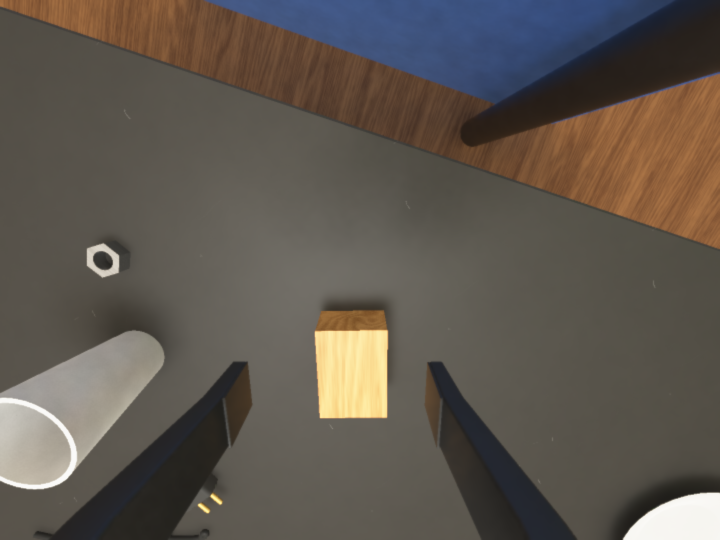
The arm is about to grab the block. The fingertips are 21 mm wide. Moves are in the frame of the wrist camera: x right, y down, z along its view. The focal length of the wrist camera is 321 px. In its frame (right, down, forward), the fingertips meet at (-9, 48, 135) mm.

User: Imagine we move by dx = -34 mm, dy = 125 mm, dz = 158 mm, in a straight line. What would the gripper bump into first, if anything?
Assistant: Nothing
